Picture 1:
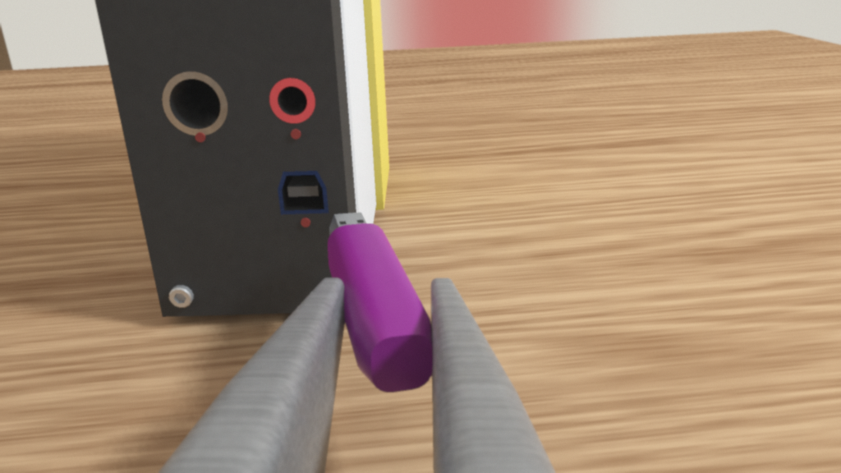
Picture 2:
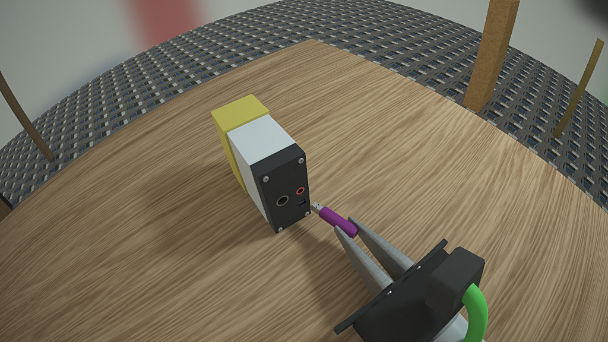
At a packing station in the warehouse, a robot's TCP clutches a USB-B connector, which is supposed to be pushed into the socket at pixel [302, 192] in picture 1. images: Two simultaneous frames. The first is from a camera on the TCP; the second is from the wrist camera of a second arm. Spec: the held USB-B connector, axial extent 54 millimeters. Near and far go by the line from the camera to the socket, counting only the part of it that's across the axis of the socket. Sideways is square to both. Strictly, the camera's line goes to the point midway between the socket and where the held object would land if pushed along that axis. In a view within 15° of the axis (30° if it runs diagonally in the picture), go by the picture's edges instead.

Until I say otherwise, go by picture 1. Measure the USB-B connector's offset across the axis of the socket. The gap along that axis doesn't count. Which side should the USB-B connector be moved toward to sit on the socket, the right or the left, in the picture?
left
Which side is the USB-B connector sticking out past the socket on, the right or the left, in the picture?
right
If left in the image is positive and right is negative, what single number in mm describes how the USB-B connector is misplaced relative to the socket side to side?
-11.5 mm
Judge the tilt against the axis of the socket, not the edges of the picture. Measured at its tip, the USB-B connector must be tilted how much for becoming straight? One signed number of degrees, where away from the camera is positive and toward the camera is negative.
-7°
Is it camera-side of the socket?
No.
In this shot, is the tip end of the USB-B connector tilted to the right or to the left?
It's tilted to the left.
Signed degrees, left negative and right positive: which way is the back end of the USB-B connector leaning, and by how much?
+12°
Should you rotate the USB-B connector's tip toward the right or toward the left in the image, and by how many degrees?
Toward the right, 12°
